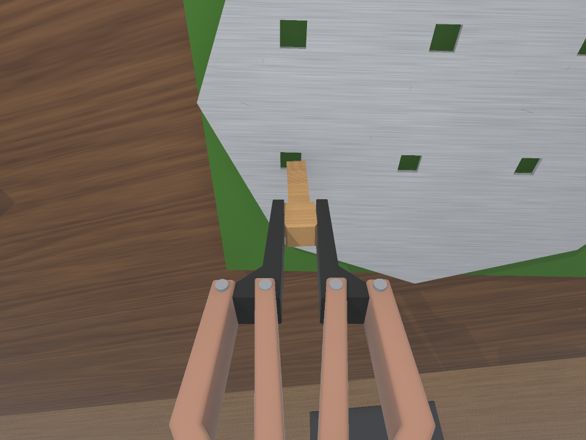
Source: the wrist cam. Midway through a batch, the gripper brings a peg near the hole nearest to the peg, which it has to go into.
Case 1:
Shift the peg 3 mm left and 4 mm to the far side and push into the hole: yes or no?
No. That move goes the wrong way. Tilt the peg's rear end 3 degrees left, pivoting on its tip. Roll it 2 degrees clockwise, as seen from its rear end. Move the peg 3 mm left and 4 mm to the near side. Then push it straight in.

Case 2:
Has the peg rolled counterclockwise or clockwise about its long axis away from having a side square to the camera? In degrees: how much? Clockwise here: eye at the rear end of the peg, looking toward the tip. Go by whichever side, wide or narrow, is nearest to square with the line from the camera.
clockwise, 3 degrees
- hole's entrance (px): [290, 161]
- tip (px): [296, 168]
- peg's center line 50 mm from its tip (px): [301, 235]
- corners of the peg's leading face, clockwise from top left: [286, 161], [305, 160], [305, 176], [287, 176]
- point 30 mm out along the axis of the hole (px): [289, 198]
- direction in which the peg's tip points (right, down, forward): [-0.04, -0.67, 0.74]
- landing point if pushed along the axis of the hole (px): [296, 166]
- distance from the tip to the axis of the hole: 5 mm
